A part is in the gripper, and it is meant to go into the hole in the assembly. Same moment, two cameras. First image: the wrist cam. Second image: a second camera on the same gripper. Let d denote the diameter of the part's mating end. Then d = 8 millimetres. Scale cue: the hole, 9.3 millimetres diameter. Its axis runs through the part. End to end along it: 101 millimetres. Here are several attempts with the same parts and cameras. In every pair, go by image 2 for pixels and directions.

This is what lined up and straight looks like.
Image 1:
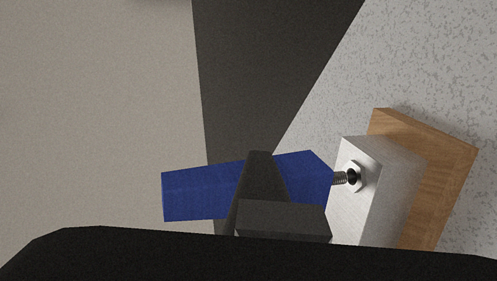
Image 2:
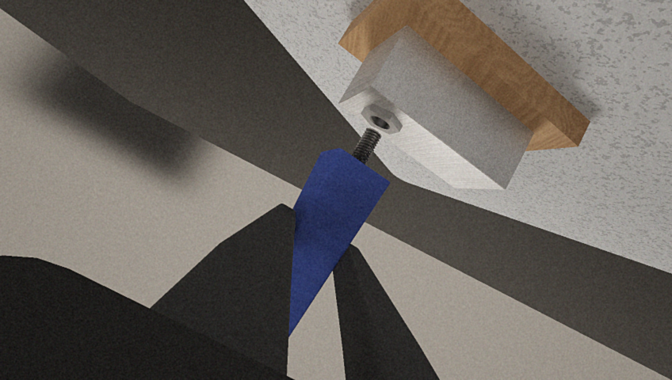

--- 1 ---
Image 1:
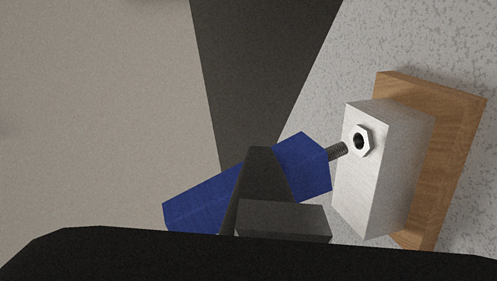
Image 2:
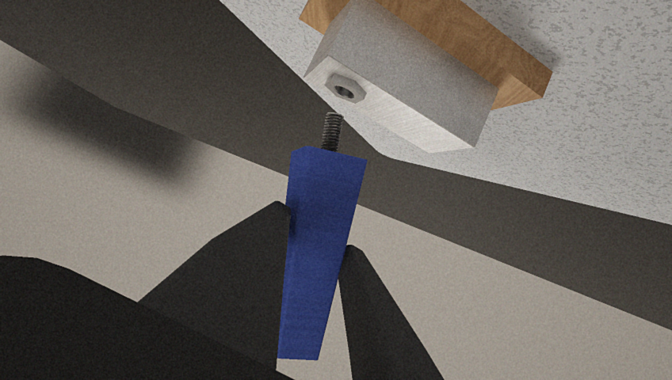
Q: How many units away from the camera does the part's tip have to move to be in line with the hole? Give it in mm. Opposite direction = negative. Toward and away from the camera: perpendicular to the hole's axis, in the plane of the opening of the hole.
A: 4
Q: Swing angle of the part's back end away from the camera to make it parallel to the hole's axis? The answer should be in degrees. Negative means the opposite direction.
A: -2
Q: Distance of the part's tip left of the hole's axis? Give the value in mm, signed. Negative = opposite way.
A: -1
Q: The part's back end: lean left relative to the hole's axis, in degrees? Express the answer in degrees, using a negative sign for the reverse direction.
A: -15
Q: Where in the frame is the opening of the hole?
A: (343, 92)
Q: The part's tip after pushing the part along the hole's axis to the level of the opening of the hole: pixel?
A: (347, 89)
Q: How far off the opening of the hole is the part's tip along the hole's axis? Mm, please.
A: 12 mm

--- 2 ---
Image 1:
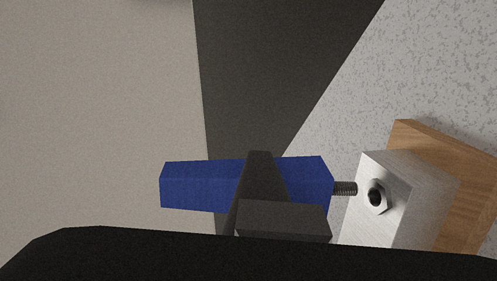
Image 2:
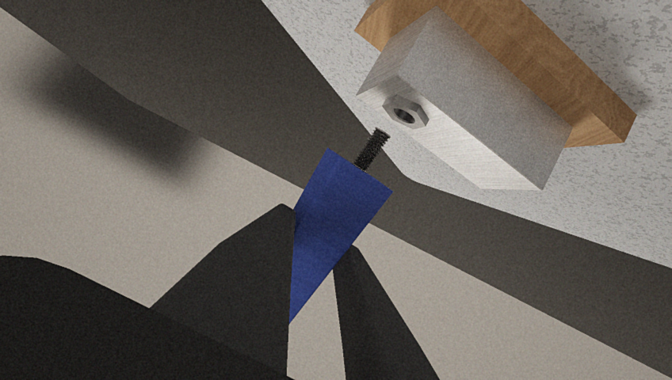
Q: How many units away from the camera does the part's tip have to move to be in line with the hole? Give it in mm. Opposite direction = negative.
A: -5
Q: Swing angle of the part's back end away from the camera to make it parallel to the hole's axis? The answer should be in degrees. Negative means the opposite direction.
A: -14
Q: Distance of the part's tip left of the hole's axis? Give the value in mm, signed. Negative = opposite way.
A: 4
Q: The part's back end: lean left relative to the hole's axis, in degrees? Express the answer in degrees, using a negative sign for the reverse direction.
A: 4
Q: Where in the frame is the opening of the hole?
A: (403, 116)
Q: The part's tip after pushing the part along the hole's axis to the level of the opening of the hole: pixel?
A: (392, 115)
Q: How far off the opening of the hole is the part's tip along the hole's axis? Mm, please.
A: 8 mm

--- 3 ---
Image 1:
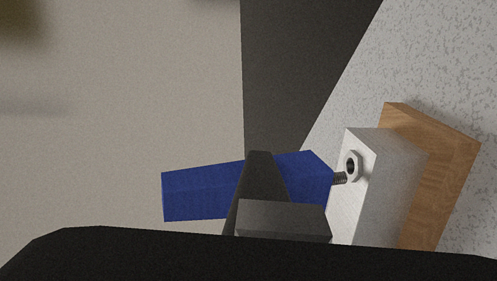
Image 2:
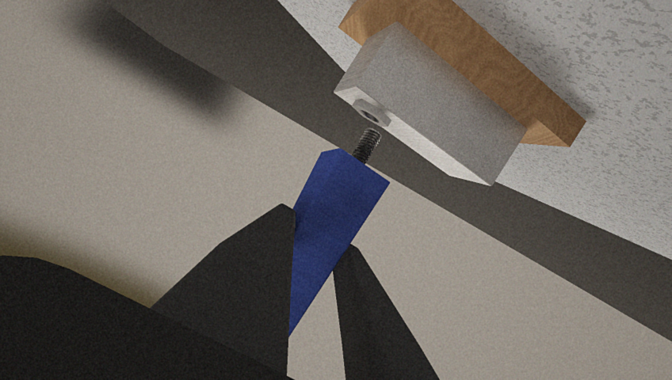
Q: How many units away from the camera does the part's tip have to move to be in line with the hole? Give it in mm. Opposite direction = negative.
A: 4
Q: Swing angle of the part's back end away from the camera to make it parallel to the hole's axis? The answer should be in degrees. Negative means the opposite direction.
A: 9
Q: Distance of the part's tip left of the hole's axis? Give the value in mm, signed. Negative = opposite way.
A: -6
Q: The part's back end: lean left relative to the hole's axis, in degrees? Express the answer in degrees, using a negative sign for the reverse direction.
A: -2
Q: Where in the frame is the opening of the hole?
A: (369, 116)
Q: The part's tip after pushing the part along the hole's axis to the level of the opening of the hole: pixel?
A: (381, 121)
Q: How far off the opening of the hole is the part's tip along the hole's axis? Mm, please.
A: 6 mm

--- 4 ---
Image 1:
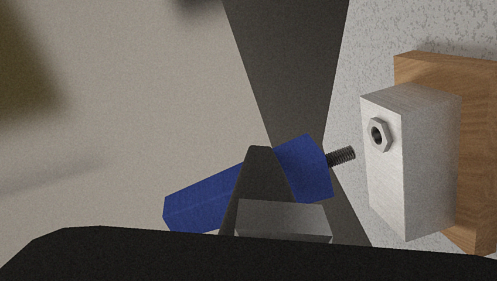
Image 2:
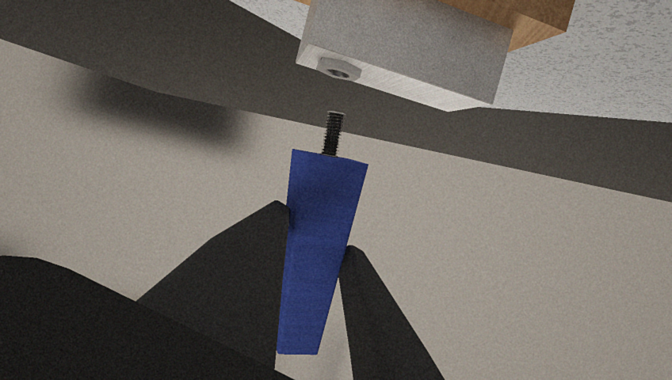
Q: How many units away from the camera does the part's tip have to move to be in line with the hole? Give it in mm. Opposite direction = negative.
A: 3
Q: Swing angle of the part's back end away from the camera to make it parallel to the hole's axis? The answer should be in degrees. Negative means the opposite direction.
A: -3
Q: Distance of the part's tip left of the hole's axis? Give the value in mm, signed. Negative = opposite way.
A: -4
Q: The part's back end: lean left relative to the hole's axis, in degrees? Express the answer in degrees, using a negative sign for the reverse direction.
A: -4
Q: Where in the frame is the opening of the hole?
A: (337, 73)
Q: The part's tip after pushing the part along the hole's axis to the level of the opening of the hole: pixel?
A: (346, 74)
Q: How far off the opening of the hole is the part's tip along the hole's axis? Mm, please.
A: 16 mm
